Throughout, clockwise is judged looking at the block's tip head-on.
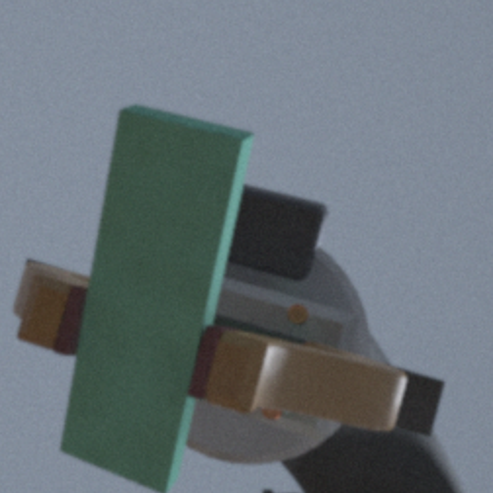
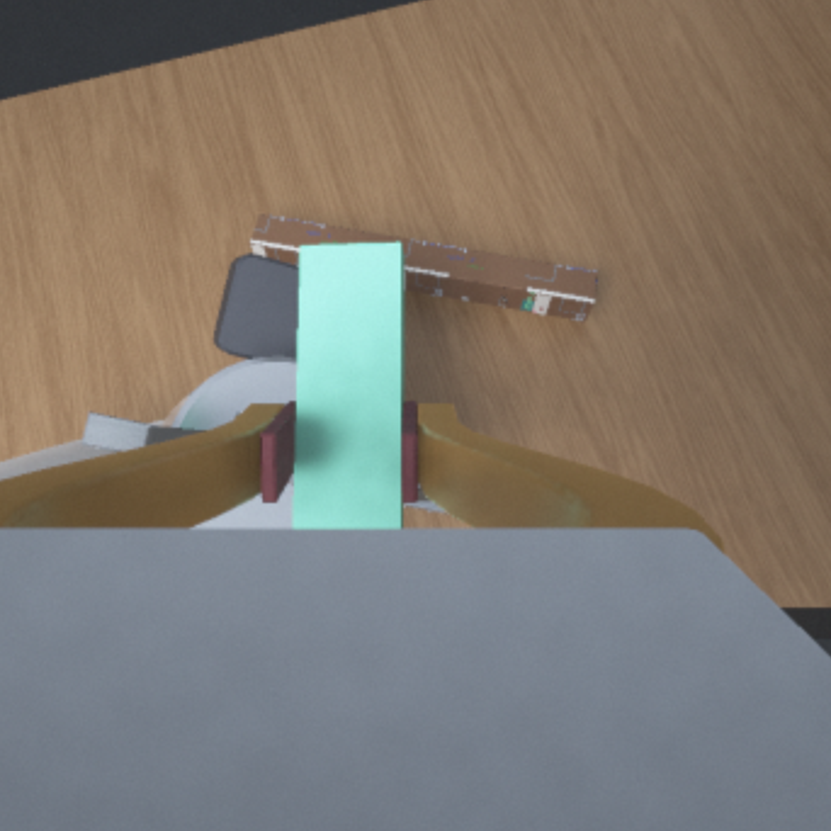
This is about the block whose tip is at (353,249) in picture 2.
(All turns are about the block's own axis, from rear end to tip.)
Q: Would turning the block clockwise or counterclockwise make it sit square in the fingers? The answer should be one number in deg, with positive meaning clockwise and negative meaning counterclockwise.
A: -5
